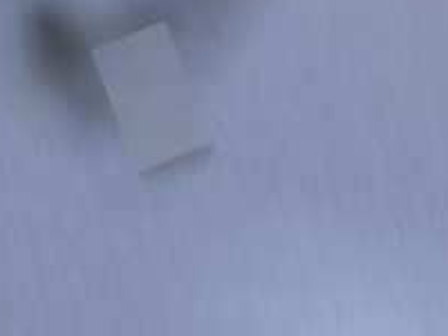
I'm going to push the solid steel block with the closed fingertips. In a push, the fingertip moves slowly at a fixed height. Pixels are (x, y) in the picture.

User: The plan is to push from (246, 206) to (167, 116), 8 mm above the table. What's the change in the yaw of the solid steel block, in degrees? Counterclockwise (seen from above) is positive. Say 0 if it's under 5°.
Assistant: 0
